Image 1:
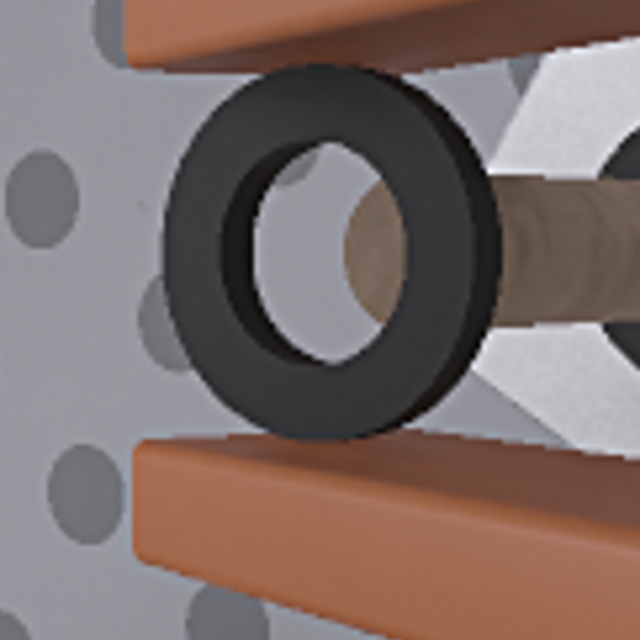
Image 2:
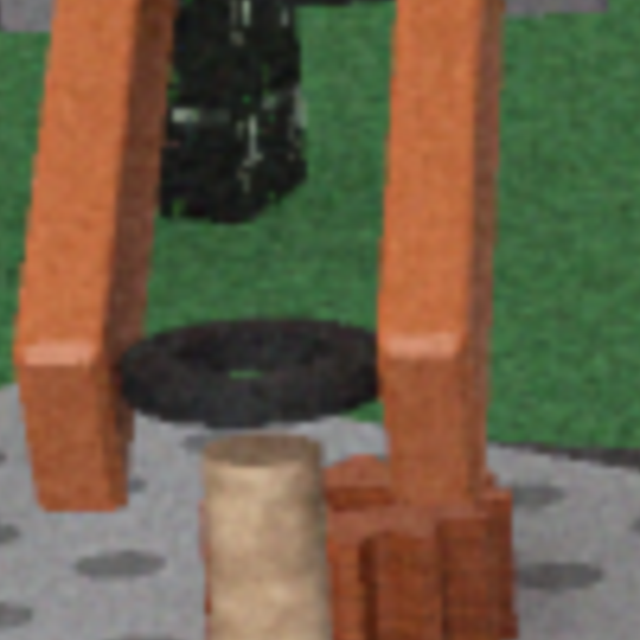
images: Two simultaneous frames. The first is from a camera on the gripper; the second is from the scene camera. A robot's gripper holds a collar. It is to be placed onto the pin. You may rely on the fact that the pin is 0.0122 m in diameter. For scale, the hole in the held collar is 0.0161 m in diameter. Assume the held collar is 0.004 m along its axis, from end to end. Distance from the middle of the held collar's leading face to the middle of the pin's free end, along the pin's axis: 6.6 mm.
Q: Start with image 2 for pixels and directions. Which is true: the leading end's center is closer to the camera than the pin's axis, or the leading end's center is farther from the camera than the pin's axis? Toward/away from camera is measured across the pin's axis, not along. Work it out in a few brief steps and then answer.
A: Image 2: leading end at (255, 391), pin at (261, 449)
Image 1: leading end at (342, 252), pin at (411, 252)
Let g be the gap along the axis, d the offset away from image 2's camera, and s the offset to the right in image 2
s ≈ -0.3 mm
In image 2 it looks 5.8 mm out along the axis: 0.96 g + 0.28 d = 5.8
In image 1 it looks 5.0 mm out along the axis: 0.53 g - 0.84 d - 0.09 s = 5.0
Solving: g = 6.6 mm, d = -1.8 mm
=> closer
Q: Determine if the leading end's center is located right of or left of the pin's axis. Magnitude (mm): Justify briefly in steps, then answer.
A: Leading end at (255, 391), pin at (261, 449)
Gap along the axis ≈ 6.6 mm
Pushed straight on, it lands at (259, 454)
Its miss has a component of 2.7 px left
Scale that way ≈ 9.94 px/mm
Offset = 2.7 / 9.94 = 0.3 mm
=> left, 0.3 mm
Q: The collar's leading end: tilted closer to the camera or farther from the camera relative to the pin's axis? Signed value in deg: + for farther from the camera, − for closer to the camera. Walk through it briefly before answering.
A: If it were straight, the collar would be seen about 74° from end-on
It's seen about 74° from end-on
Its tail end leans 74 - 74 = 0°
=> 0
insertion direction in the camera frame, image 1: [0.62, -0.01, 0.79]
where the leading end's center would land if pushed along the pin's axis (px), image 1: (391, 252)
